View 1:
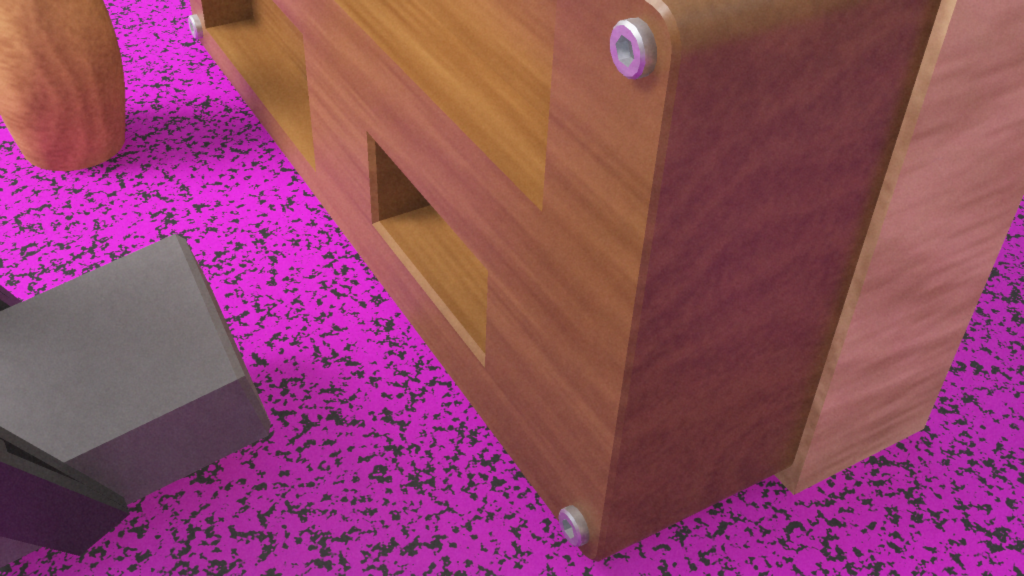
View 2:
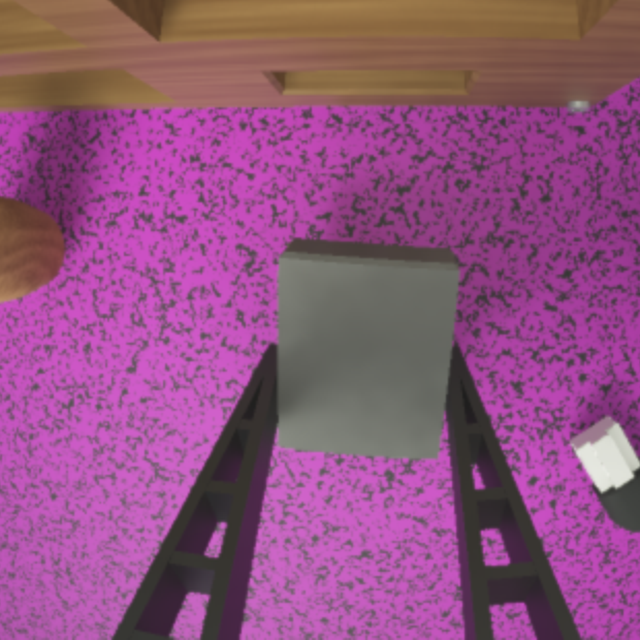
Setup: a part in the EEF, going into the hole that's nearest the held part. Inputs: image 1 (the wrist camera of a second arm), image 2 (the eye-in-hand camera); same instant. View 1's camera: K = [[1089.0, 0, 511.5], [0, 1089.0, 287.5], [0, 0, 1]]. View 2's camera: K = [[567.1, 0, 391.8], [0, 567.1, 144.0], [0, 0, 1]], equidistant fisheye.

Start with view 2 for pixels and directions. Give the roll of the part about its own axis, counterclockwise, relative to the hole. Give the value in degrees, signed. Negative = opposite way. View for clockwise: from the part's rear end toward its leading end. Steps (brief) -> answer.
Across its leading end, its midline runs from (290, 244) to (451, 255)
Matched to the hole, that would run from (290, 244) to (451, 255)
So it's rolled about 0°
Answer: 0
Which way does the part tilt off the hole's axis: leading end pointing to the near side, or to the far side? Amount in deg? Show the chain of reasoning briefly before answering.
If it were straight, the part would be seen about 93° from end-on
It's seen about 106° from end-on
Its rear end leans 106 - 93 = 13° to the far side, so its leading end points to the near side
Answer: Near side, 13 degrees
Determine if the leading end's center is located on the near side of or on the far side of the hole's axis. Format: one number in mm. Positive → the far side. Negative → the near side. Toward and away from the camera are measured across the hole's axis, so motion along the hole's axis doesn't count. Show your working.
View 2: leading end at (370, 250), hole at (372, 83)
View 1: leading end at (226, 327), hole at (423, 244)
Let g be the gap along the axis, d the offset away from view 2's camera, and s the offset to the right in view 2
s ≈ -0.3 mm
In view 2 it looks 32.9 mm out along the axis: 0.97 g + 0.25 d = 32.9
In view 1 it looks 2.6 mm across the axis (down is positive): 0.72 d + 0.69 s = 2.6
Solving: g = 32.9 mm, d = 3.9 mm
Answer: 3.9
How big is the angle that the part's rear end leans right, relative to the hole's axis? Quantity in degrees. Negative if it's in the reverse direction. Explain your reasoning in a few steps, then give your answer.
Leading end at (370, 250)
30 mm back along its center line: (362, 382)
If it were straight, that would be at (371, 395)
The difference has a component of 8.6 px left
At about 4.81 px/mm, that's 8.6 / 4.81 = 1.8 mm
Its rear end leans asin(1.8 / 30) = 3° that way, so its leading end points right
Answer: -3
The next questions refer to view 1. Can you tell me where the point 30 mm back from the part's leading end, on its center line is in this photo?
(33, 417)
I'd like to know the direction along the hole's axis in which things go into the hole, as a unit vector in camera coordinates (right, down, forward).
[0.86, -0.31, 0.41]
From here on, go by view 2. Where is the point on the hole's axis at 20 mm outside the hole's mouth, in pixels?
(372, 184)
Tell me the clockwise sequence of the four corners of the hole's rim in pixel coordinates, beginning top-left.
(267, 72), (476, 72), (464, 93), (284, 94)
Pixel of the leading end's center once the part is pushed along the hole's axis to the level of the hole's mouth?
(371, 88)
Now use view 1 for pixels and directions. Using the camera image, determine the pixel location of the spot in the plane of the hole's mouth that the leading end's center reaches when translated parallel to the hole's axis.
(422, 261)
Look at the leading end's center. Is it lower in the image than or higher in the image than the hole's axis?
Lower
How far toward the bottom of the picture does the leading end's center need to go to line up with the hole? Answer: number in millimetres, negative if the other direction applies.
-2.6
